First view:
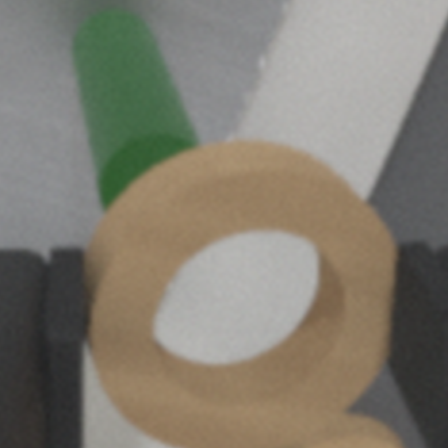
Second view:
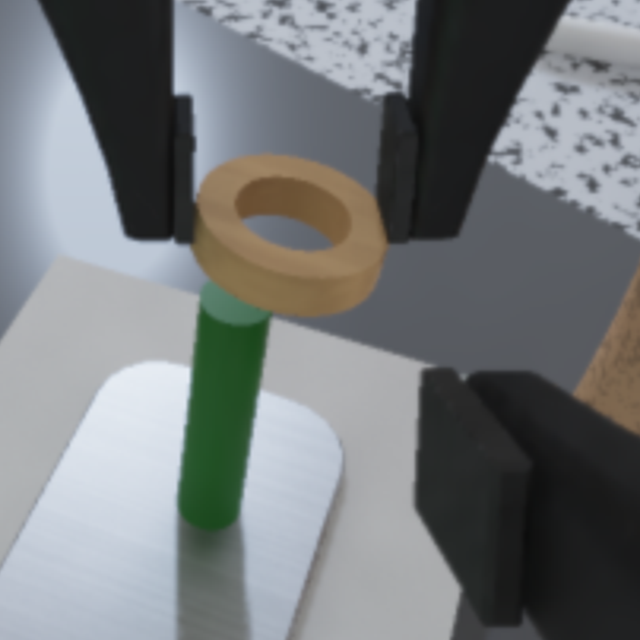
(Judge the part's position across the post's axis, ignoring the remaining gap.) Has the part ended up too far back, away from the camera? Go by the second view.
No
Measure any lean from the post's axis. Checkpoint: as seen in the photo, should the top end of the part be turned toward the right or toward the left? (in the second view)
left
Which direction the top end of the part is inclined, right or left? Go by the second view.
It is inclined to the right.
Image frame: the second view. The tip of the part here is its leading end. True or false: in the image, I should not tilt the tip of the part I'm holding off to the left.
True
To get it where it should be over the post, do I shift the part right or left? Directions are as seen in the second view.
left
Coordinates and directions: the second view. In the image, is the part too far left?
No
